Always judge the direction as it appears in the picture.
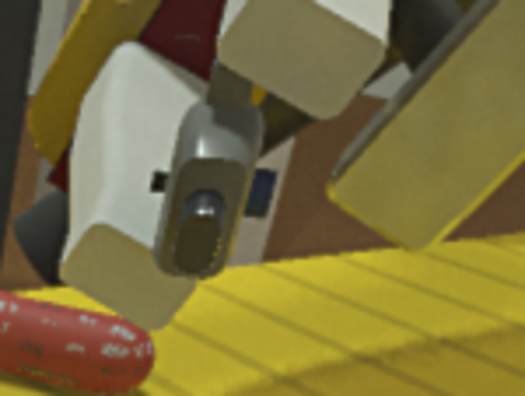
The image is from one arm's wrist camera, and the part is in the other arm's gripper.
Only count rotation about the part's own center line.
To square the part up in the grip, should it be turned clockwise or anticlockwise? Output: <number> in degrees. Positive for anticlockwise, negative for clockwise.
-24
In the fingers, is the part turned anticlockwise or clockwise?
anticlockwise
